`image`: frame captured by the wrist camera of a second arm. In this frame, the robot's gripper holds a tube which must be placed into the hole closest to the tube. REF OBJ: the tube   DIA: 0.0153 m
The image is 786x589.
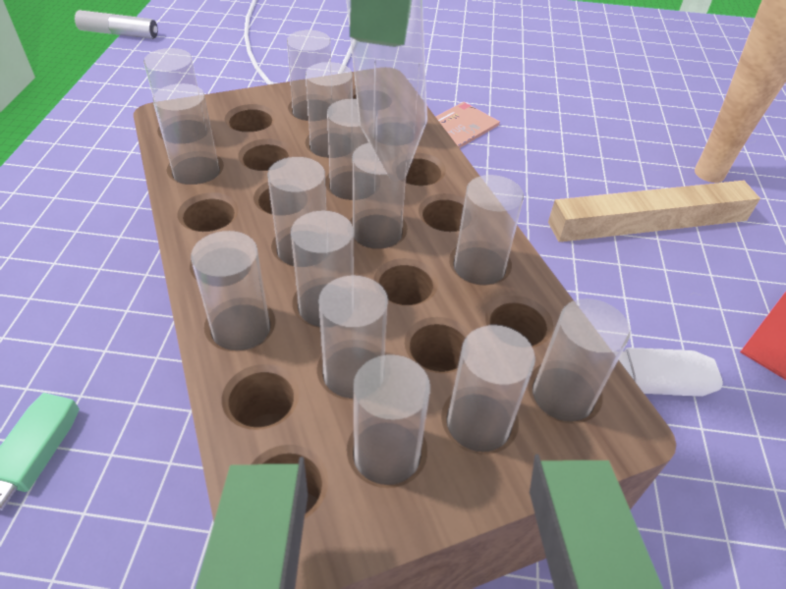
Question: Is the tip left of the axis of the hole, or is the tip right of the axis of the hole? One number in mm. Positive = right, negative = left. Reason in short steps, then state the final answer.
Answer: Tip at [397, 177], hole at [406, 281]
Gap along the axis ≈ 39.2 mm
Pushed straight in, it lands at [390, 287]
Its miss has a component of 14.7 px left
Scale that way ≈ 3.49 px/mm
Offset = 14.7 / 3.49 = 4.2 mm
Answer: -4.2
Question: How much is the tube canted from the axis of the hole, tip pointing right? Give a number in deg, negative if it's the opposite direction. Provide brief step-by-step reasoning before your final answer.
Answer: Tip at [397, 177]
30 mm back along its center line: [387, 46]
If it were straight, that would be at [404, 57]
The difference has a component of 18.2 px left
At about 4.86 px/mm, that's 18.2 / 4.86 = 3.7 mm
Its back end leans asin(3.7 / 30) = 7° that way, so its tip points right
Answer: +7
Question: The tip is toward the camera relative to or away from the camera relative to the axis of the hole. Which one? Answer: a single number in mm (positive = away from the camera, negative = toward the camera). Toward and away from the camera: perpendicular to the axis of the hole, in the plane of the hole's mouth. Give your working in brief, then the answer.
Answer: Tip at [397, 177], hole at [406, 281]
Gap along the axis ≈ 39.2 mm
Pushed straight in, it lands at [390, 287]
Its miss has a component of 7.7 px toward the camera
Scale that way ≈ 2.56 px/mm
Offset = 7.7 / 2.56 = 3.0 mm
Answer: -3.0
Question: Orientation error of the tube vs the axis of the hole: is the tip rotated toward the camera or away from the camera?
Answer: toward
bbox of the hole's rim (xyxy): [378, 261, 433, 302]
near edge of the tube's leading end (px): [396, 180]
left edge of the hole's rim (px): [378, 279]
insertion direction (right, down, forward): [-0.04, 0.67, 0.75]
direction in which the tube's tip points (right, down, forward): [0.07, 0.80, 0.59]
